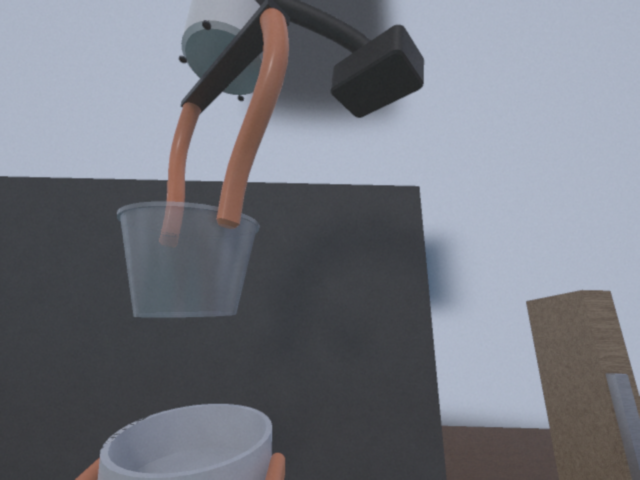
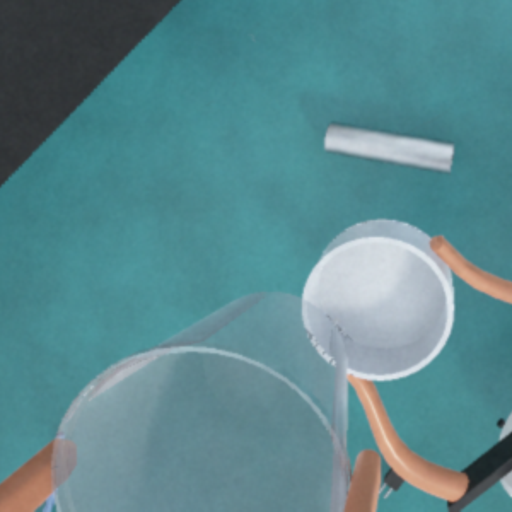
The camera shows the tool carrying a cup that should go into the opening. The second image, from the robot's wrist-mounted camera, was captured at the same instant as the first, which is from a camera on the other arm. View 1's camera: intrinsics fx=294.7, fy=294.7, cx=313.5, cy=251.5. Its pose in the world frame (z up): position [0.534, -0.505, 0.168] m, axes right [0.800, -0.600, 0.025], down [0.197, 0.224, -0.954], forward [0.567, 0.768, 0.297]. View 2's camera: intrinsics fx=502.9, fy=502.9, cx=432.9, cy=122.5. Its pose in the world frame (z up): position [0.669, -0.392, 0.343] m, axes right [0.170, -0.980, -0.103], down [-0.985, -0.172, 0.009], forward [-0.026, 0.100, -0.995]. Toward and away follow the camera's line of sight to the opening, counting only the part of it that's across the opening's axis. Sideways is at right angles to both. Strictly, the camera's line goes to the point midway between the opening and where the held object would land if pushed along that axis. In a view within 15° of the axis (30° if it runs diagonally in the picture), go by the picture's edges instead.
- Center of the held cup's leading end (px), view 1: [188, 315]
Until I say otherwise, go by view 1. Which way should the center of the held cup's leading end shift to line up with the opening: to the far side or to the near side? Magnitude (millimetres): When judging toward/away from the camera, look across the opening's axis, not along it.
29 mm to the near side
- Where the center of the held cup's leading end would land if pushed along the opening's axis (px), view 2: [310, 295]
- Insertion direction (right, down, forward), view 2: [0.02, -0.13, 0.99]
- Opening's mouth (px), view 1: [194, 431]
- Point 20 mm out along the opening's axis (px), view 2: [371, 335]
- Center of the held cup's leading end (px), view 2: [274, 361]
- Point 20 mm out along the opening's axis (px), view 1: [197, 381]
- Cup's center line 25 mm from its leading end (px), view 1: [191, 268]
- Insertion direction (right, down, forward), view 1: [0.00, 0.99, -0.15]
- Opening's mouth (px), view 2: [377, 310]
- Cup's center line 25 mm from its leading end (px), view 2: [243, 413]
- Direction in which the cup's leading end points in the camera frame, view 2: [0.03, -0.13, 0.99]
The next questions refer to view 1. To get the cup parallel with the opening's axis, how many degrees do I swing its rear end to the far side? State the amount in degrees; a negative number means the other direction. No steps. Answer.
-1
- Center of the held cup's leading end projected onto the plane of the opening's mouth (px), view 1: [181, 409]
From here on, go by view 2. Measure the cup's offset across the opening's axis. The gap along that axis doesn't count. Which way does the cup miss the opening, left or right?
left
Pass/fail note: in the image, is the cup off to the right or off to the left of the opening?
Off to the left
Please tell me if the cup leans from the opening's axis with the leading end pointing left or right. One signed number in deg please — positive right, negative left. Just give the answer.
1
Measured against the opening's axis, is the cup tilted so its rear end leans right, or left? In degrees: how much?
1 degree left
